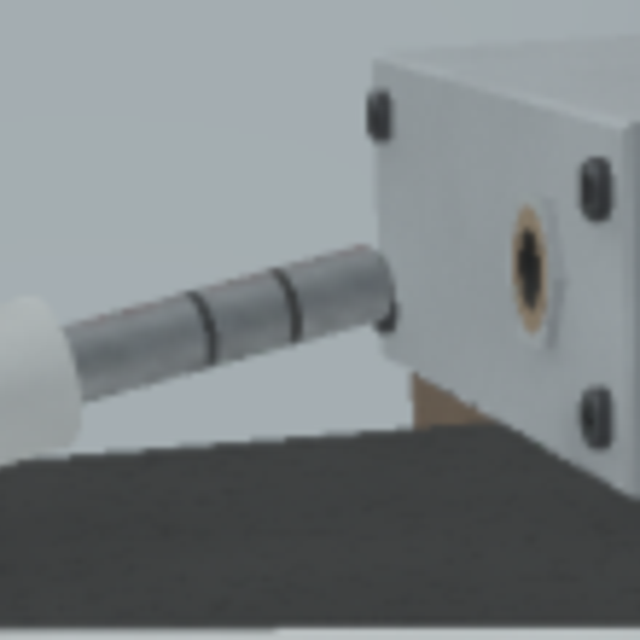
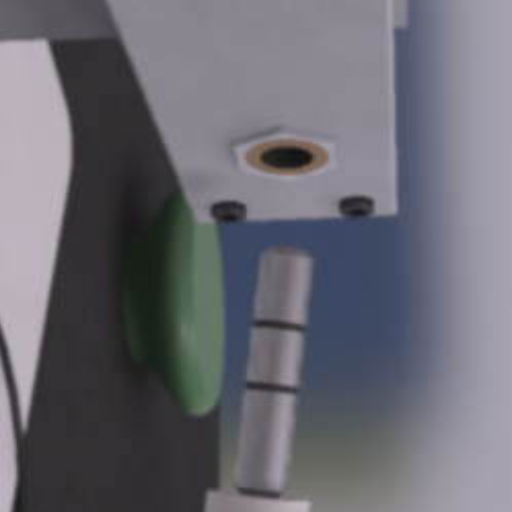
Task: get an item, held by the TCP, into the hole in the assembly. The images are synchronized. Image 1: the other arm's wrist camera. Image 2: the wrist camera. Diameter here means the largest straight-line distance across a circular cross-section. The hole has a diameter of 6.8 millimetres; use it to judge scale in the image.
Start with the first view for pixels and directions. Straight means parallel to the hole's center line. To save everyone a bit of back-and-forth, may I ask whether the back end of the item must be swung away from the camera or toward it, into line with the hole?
Away
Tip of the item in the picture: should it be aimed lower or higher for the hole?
lower
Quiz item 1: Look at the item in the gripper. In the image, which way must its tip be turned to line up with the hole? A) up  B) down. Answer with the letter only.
B
